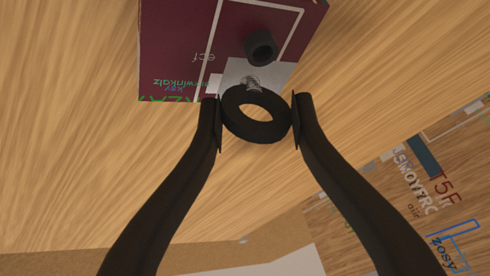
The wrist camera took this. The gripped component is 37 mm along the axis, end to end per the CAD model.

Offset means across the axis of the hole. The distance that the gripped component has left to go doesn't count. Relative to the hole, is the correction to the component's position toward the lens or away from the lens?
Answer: Toward the lens
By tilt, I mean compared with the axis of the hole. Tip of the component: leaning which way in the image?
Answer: Right
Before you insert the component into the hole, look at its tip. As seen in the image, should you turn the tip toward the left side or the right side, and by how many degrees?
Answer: The left side, 3 degrees
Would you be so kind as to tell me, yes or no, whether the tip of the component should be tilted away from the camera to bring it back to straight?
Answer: No
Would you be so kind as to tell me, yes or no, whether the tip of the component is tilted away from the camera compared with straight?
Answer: Yes
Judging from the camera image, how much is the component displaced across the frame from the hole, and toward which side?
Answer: 10.8 mm toward the left
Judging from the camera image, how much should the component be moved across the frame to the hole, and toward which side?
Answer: 10.8 mm toward the right
